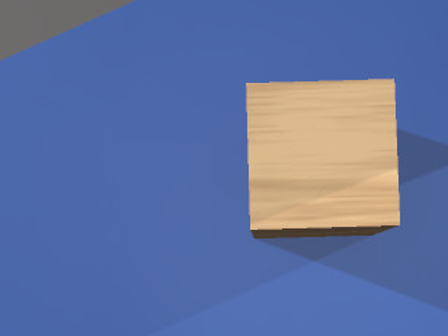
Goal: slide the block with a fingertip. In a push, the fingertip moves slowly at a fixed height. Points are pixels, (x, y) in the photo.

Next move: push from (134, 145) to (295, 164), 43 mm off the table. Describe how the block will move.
It slides along with almost no turn.

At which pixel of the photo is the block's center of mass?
(316, 167)
